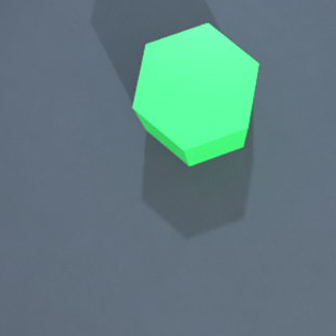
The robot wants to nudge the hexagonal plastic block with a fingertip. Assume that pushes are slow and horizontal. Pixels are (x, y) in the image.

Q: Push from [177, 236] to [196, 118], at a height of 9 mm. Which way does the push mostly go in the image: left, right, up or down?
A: up

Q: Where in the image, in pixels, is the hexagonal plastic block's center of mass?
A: [198, 99]

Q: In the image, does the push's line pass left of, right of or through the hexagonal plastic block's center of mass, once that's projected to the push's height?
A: Through it

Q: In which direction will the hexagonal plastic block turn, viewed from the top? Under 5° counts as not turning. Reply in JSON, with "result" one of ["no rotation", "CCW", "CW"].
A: {"result": "no rotation"}
